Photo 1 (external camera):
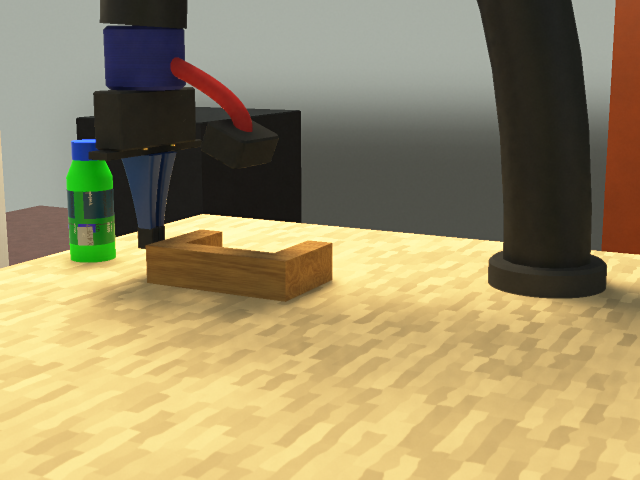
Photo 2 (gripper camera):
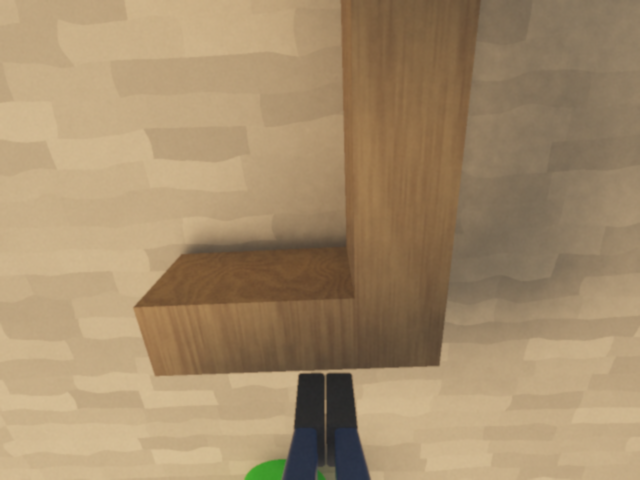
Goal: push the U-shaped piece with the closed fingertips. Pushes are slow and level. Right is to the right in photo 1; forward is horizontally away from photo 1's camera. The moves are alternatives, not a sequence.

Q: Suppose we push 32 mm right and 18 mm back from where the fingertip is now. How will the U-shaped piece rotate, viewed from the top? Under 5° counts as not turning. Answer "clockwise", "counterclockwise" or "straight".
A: straight

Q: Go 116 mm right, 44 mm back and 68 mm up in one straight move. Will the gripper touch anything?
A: Yes.

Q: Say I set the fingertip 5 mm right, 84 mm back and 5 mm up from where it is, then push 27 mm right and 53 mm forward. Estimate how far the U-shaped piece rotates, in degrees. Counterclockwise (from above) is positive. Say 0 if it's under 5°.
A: -16
